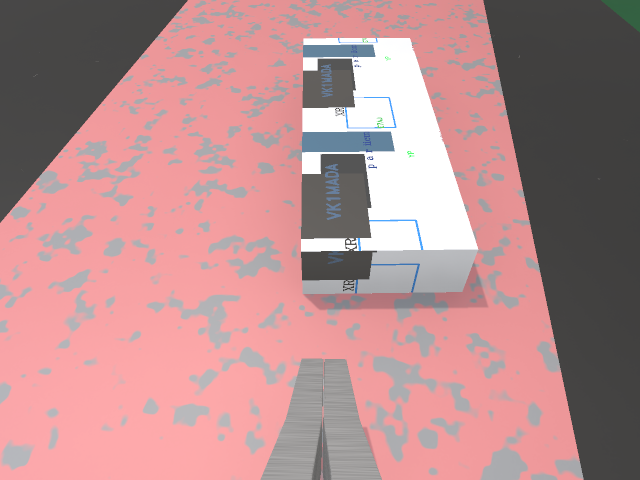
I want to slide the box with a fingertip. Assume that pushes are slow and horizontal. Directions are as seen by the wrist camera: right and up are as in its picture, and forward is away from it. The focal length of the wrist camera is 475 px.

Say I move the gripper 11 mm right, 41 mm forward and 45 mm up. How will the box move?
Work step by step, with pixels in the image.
The push goes from (323, 380) to (351, 230).
In the image, it goes mostly up.
The center of mass is at (367, 140). Projected to the push's height, it's at (368, 125).
The push's line passes through the center of mass.
Pushing up, through the center of mass, slides it with almost no turn.
Answer: It slides along with almost no turn.
